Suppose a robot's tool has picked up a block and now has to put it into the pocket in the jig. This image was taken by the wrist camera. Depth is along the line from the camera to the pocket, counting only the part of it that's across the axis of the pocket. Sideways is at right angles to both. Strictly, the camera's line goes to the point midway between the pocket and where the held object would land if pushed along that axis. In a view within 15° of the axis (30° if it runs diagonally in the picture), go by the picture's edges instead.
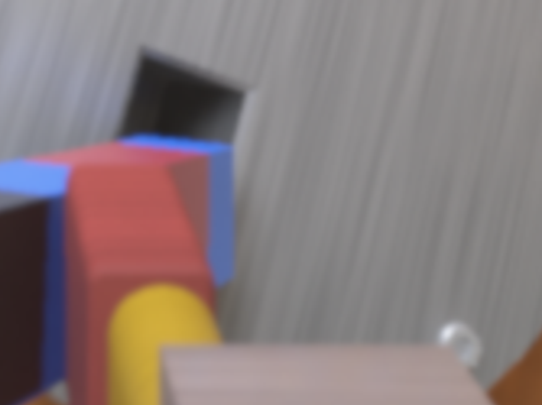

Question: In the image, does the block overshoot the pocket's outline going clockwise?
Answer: No.
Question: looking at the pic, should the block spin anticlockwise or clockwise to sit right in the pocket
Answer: clockwise
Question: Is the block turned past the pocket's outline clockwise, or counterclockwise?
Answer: counterclockwise
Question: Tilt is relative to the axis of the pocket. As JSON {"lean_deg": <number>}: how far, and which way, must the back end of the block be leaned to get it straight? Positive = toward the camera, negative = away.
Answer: {"lean_deg": -30}
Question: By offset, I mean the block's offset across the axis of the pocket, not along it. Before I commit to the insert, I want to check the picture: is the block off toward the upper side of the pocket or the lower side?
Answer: It's off toward the lower side in the picture.
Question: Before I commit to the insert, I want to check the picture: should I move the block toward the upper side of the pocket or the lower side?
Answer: Move it toward the upper side in the picture.
